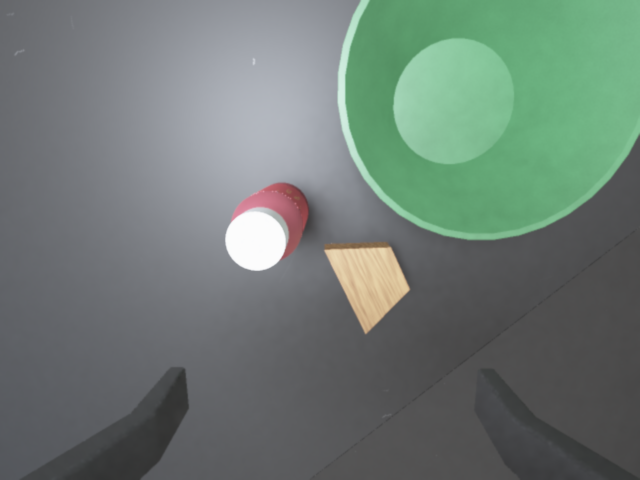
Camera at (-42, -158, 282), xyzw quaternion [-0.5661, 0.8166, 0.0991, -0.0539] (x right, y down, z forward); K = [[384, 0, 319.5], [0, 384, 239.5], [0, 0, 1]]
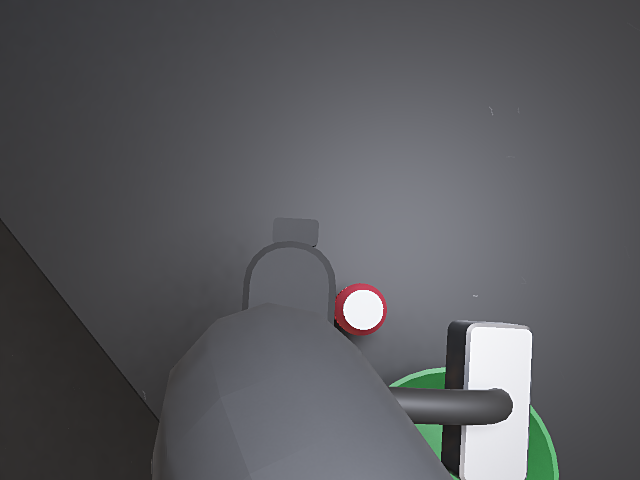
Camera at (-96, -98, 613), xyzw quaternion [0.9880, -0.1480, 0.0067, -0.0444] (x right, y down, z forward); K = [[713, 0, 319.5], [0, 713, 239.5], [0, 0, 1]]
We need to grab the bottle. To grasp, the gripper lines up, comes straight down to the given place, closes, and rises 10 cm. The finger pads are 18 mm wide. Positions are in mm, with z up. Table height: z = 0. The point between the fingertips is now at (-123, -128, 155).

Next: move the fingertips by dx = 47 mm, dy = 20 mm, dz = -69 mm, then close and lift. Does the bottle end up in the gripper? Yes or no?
Yes

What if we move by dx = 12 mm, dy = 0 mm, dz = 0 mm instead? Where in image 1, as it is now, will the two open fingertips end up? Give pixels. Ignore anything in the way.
(173, 362) and (467, 363)

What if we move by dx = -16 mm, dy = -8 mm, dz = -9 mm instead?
(230, 401) and (498, 403)

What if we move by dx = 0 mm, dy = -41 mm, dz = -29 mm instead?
(295, 320) and (543, 321)

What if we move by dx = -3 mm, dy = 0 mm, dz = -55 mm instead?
(228, 330) and (437, 331)

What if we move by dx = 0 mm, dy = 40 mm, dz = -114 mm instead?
(195, 305) and (355, 305)

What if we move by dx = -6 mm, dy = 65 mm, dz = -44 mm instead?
(108, 385) and (320, 386)
